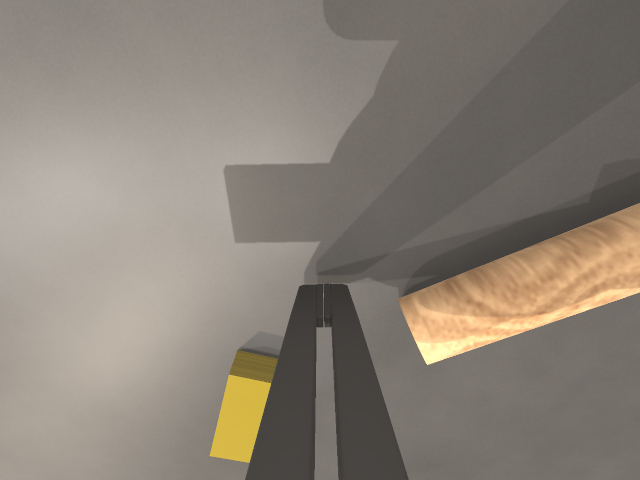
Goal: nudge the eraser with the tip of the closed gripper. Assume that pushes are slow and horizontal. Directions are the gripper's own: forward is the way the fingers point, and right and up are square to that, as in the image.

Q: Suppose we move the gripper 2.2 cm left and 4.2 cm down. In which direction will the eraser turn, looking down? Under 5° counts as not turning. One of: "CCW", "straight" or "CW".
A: straight

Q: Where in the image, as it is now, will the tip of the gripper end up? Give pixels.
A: (271, 373)

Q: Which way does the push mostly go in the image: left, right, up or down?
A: down

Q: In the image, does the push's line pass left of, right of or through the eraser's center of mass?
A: Through it
